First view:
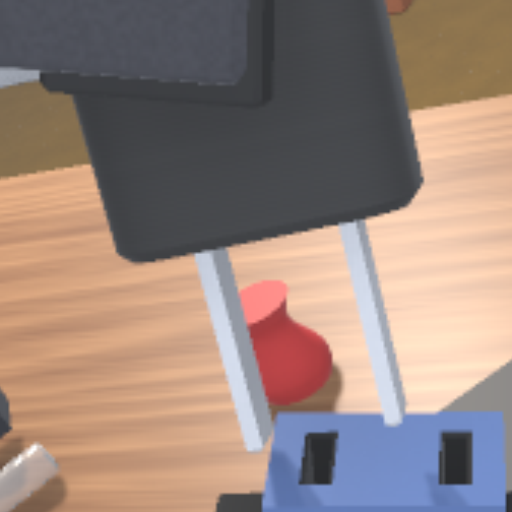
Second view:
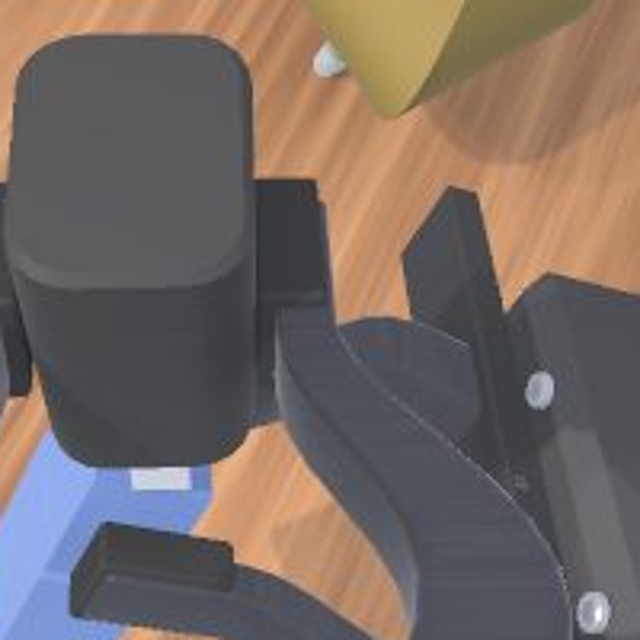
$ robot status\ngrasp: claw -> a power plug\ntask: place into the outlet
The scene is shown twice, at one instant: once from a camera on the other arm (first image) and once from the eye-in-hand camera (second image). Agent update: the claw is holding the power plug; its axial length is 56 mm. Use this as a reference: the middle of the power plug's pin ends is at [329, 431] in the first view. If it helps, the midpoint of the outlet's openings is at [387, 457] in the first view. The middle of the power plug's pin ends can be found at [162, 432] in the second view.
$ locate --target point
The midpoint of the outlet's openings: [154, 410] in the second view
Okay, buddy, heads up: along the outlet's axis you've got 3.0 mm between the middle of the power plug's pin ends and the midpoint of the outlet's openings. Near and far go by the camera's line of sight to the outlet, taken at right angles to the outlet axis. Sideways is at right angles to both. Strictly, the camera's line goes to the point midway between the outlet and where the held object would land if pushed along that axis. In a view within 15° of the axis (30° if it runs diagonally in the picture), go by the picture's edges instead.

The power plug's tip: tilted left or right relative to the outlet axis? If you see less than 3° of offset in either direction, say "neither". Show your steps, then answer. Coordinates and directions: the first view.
Tip at [329, 431]
20 mm back along its center line: [275, 212]
If it were straight, that would be at [311, 237]
The difference has a component of 37.3 px left
At about 11.96 px/mm, that's 37.3 / 11.96 = 3.1 mm
Its rear end leans asin(3.1 / 20) = 9° that way, so its tip points right
Final answer: right

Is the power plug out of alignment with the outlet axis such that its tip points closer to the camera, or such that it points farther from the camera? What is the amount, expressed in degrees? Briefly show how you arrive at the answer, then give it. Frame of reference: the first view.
If it were straight, the power plug would be seen about 53° from end-on
It's seen about 77° from end-on
Its rear end leans 77 - 53 = 24° farther from the camera, so its tip points closer to the camera
Final answer: 24° closer

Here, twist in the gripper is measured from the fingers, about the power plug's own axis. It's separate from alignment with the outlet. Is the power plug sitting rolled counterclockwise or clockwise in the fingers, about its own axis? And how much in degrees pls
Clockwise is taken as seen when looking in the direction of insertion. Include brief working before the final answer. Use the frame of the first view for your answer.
Across its tip, its midline runs from [254, 445] to [405, 416]
Square in the fingers, that would run from [254, 445] to [405, 416]
So it's rolled about 0°
Final answer: 0°
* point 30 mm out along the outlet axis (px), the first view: [369, 159]
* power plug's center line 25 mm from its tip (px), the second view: [150, 325]
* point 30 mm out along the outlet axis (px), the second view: [251, 245]
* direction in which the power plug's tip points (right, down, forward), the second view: [-0.03, 0.56, 0.83]
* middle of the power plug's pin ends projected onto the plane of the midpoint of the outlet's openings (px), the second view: [153, 446]
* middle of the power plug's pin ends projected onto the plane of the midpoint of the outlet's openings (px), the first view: [331, 457]

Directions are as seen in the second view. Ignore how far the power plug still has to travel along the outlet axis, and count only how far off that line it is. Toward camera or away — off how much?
4.7 mm toward the camera.
